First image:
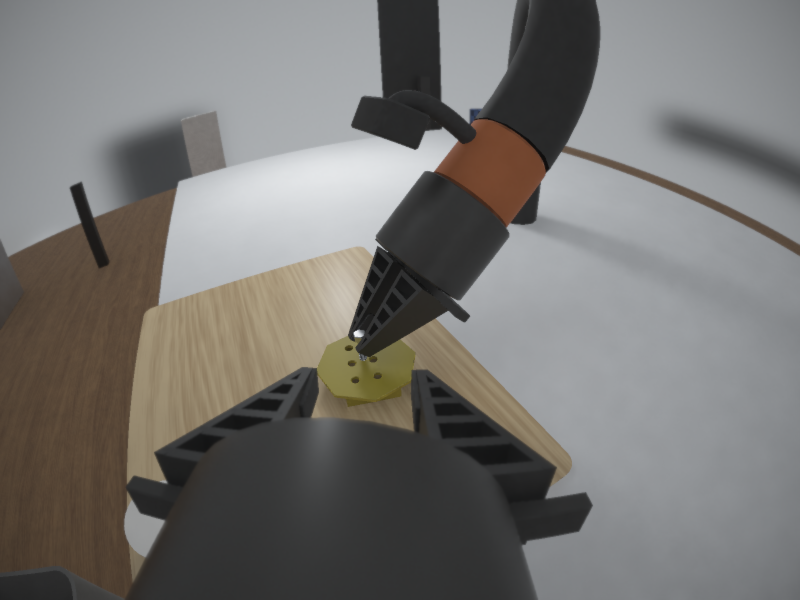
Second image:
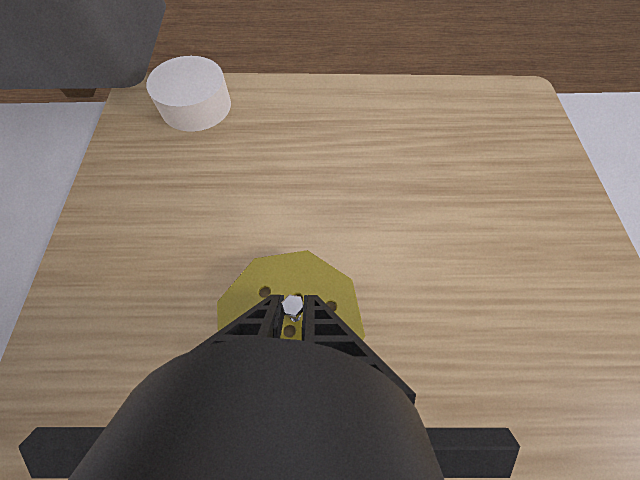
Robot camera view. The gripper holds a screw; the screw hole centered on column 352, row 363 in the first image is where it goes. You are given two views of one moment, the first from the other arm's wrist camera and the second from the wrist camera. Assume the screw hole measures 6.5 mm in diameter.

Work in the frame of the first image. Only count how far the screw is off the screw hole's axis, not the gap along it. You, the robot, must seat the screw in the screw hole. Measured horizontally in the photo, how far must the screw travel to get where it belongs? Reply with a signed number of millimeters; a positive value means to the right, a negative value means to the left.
-9.4 mm
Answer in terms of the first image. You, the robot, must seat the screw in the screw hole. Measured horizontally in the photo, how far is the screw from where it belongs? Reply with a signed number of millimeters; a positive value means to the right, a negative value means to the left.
+9.4 mm
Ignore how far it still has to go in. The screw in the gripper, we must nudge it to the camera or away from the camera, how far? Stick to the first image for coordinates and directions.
To the camera, 1.9 mm.
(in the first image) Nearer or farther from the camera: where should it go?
nearer
